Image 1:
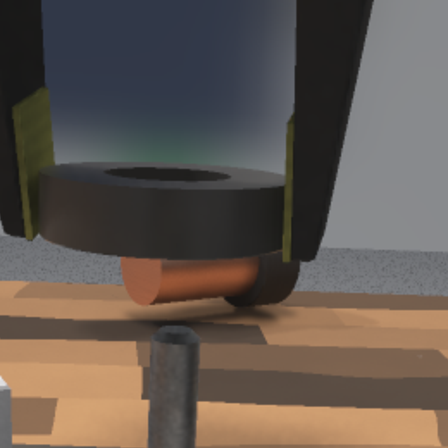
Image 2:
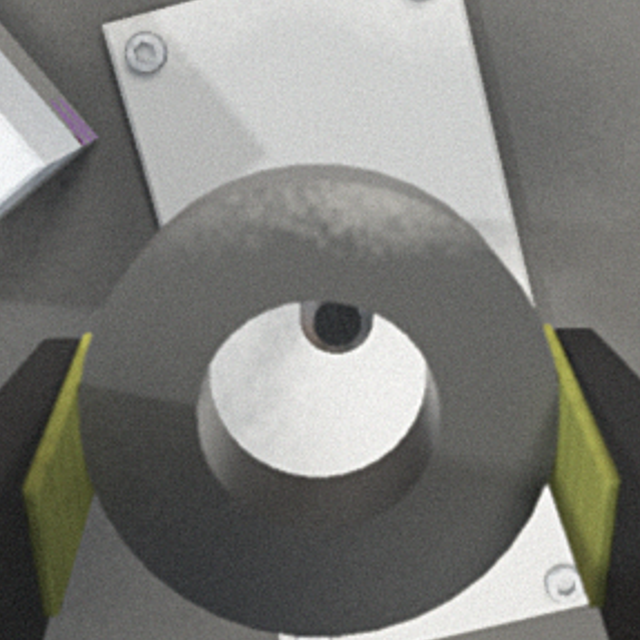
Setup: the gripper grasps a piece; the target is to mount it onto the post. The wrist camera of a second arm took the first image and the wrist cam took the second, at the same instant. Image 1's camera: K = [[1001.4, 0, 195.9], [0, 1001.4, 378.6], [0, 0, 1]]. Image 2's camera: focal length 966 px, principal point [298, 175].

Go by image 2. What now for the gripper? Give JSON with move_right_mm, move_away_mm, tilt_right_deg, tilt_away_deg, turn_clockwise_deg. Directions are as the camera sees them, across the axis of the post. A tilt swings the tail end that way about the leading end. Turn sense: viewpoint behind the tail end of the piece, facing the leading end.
{"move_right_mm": 2.2, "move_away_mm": -0.1, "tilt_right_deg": 0, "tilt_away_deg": 0, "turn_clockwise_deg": 0}

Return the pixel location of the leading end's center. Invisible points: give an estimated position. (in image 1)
[165, 237]

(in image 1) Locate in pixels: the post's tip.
[176, 329]

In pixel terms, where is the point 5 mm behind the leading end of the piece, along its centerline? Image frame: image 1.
[166, 204]

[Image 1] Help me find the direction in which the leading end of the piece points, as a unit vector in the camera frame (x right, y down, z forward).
[-0.04, 0.95, 0.30]

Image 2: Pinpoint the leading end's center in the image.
[317, 374]

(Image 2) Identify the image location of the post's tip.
[337, 322]

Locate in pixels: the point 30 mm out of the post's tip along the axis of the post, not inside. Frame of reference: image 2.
[348, 447]

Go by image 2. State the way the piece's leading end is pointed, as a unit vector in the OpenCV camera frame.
[0.01, -0.16, 0.99]

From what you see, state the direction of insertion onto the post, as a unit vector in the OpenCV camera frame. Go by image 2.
[0.01, -0.16, 0.99]

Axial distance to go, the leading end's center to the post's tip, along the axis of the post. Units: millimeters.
14.5 mm

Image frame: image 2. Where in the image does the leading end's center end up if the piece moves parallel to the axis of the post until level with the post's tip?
[316, 325]

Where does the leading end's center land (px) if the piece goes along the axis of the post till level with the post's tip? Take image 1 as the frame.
[162, 328]
